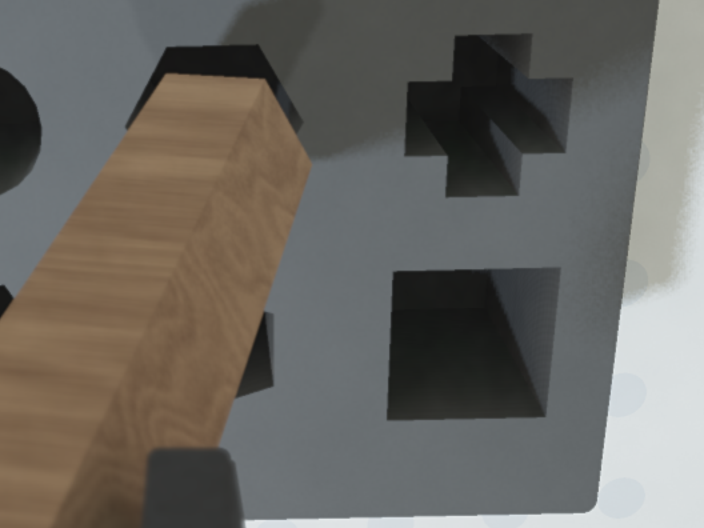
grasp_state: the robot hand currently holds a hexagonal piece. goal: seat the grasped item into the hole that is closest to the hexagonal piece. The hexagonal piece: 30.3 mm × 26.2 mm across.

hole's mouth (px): (214, 124)
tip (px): (216, 157)
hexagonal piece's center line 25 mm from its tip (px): (180, 228)
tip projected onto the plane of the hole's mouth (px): (214, 119)
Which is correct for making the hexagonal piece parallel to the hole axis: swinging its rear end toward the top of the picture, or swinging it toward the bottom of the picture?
up
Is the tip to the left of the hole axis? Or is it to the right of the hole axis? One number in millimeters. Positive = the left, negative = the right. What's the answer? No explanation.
-0.1
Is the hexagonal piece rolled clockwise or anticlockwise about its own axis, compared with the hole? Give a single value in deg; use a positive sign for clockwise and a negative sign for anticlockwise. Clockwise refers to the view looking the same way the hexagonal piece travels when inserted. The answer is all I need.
+1
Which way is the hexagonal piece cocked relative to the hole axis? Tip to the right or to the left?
right
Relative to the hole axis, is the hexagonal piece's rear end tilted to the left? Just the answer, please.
yes
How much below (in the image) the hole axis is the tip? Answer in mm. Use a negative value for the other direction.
-0.9
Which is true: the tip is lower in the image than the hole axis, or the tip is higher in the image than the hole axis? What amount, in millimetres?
0.9 mm higher
